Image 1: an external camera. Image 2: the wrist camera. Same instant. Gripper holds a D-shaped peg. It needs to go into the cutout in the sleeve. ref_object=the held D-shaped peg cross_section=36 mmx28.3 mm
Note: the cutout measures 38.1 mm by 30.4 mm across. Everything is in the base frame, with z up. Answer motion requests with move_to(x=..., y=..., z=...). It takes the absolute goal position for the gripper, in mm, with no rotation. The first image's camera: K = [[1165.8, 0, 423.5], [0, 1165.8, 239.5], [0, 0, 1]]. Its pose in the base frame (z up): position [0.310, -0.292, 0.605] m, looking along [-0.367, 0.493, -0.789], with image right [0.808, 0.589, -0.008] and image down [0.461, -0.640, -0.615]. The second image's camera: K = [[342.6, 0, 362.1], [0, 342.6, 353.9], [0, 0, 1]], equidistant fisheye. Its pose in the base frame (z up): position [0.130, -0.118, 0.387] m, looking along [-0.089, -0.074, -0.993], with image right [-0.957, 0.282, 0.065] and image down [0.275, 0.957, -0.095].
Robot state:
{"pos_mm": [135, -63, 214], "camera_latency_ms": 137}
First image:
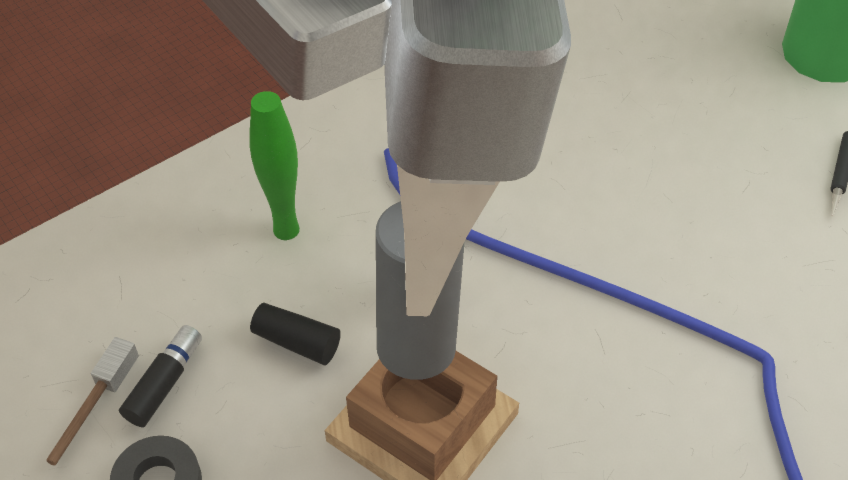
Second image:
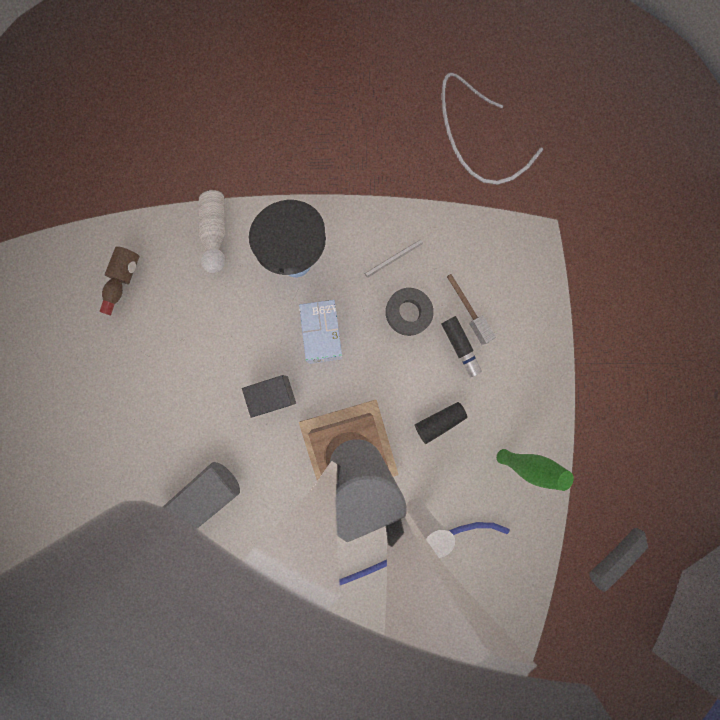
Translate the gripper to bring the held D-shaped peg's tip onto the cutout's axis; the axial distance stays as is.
move_to(x=138, y=-63, z=214)
